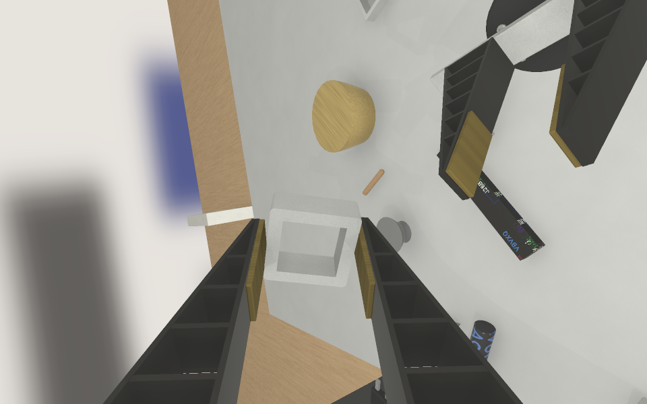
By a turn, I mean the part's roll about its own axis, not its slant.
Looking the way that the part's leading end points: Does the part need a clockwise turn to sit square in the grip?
no

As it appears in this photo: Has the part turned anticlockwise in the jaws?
no
